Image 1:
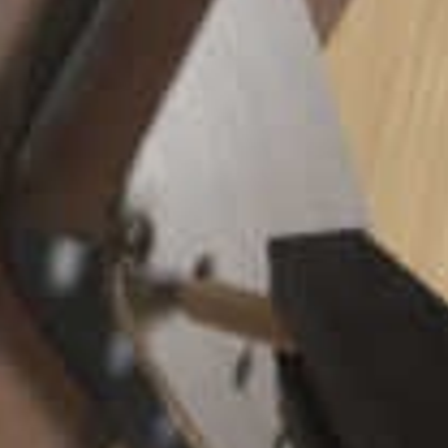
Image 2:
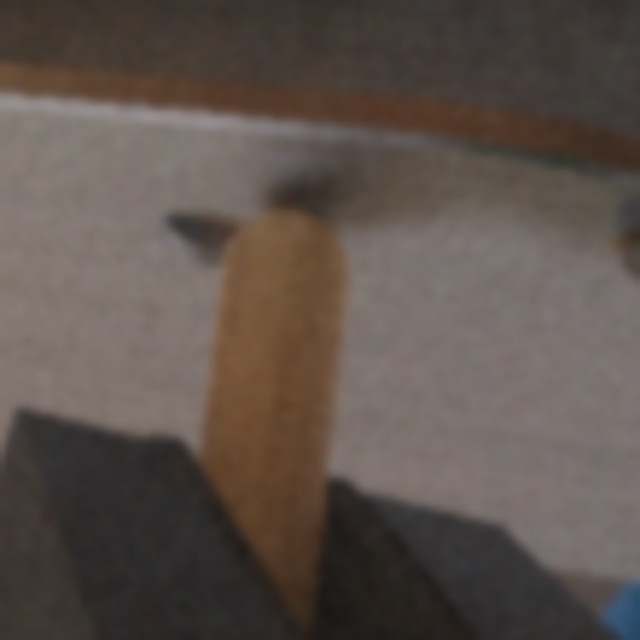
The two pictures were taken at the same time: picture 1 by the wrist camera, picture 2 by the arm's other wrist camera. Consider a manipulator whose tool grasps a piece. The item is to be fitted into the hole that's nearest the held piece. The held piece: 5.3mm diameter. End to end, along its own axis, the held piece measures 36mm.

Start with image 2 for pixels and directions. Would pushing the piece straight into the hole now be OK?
No. Tilt the piece's rear end 4° to the left and 4° further from the camera, pivoting on its tip. Shift the piece 2.5 mm to the left and 5.0 mm further from the camera. Then slide it straight in.
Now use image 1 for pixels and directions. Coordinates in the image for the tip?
[181, 294]
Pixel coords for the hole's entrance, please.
[202, 280]
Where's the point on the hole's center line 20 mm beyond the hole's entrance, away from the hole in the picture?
[370, 325]
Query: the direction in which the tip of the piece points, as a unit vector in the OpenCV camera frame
[-0.75, -0.12, 0.65]
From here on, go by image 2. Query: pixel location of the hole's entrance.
[227, 243]
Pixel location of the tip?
[293, 217]
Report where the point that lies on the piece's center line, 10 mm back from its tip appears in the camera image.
[266, 433]
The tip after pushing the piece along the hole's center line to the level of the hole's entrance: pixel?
[293, 213]
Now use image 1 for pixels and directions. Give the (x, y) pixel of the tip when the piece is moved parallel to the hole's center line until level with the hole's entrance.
[180, 294]
